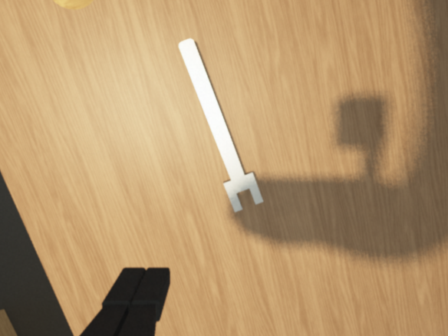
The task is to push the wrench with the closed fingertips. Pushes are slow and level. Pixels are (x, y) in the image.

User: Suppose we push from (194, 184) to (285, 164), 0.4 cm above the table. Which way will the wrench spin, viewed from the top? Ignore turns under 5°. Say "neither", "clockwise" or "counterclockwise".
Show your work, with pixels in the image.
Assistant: In the image, it goes mostly right.
The center of mass is at (221, 136).
The push's line passes below the center of mass.
Pushing right, below the center of mass, turns it counterclockwise.
Answer: counterclockwise
